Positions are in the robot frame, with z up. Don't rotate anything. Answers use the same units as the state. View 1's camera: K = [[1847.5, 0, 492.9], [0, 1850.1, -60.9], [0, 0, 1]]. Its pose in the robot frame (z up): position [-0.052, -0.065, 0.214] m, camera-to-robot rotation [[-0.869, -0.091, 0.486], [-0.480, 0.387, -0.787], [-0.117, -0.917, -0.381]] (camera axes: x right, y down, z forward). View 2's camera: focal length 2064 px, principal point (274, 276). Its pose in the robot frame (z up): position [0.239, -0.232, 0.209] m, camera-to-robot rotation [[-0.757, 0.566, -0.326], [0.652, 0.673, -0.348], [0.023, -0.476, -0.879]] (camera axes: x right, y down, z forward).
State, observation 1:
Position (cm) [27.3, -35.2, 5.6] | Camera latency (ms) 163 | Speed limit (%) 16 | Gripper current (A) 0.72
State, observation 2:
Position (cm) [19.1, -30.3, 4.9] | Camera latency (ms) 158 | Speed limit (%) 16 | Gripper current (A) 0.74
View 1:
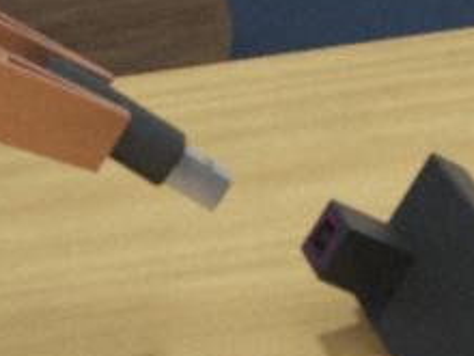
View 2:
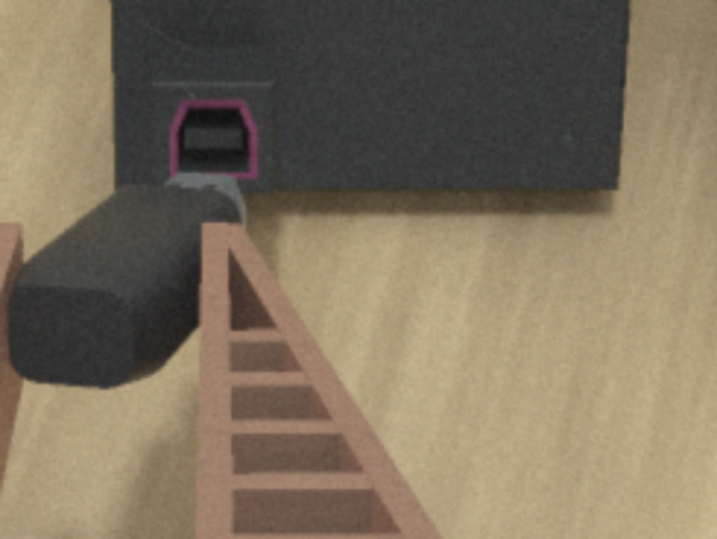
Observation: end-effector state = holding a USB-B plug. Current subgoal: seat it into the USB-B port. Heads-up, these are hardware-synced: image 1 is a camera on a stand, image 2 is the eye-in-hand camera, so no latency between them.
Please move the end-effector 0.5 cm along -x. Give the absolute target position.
[18.6, -30.3, 4.9]
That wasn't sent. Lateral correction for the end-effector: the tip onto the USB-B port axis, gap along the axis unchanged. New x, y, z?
[19.1, -30.3, 4.9]
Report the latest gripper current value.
0.74 A
